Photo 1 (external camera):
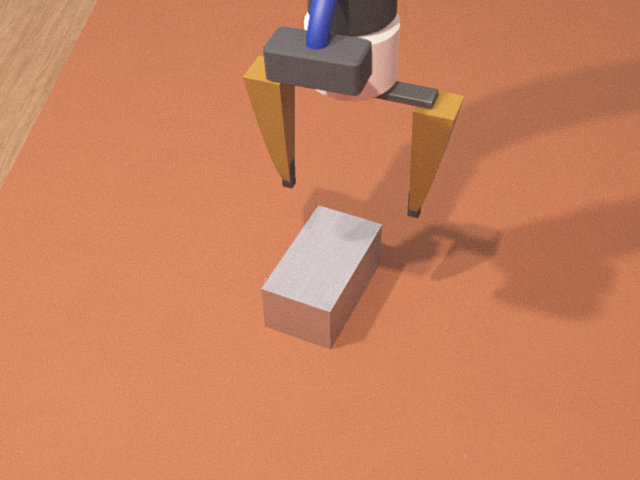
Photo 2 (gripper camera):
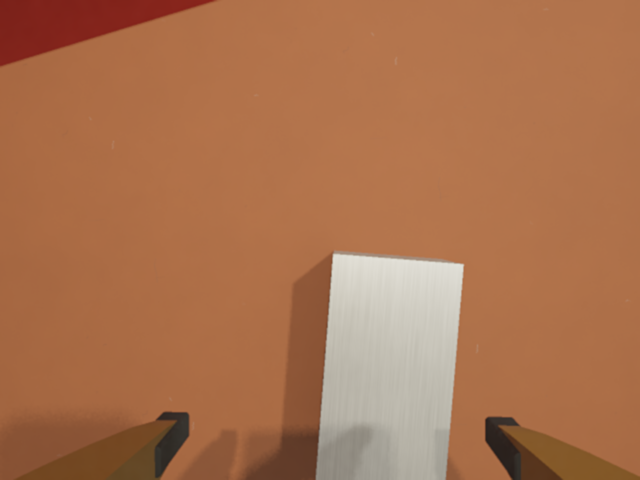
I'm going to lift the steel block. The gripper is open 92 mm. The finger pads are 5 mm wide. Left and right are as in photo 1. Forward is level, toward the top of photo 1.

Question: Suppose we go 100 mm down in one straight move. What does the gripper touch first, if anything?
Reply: The steel block
